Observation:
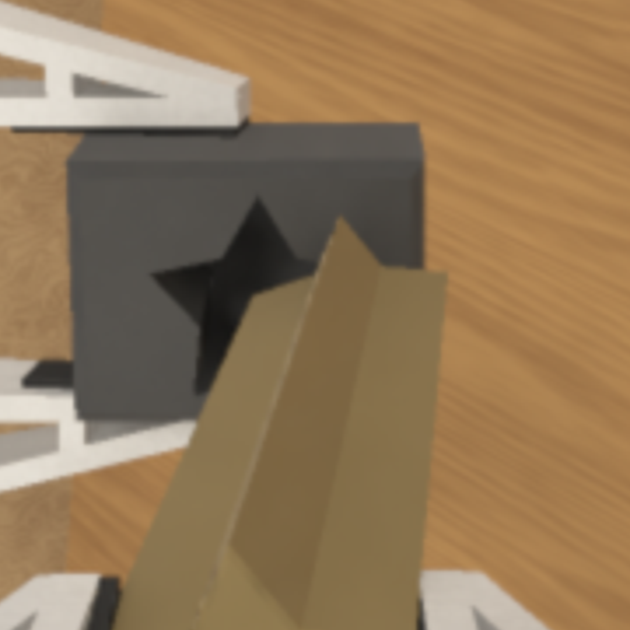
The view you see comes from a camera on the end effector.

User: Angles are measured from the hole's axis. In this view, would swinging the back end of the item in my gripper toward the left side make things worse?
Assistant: Yes

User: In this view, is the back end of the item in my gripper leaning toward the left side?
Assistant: Yes

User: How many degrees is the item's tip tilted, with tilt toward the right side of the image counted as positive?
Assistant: 4°

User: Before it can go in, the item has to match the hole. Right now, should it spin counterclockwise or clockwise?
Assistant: clockwise

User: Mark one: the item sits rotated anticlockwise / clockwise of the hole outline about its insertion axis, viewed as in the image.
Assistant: anticlockwise

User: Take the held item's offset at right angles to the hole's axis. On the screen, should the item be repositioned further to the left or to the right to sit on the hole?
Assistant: It should be repositioned further to the left.
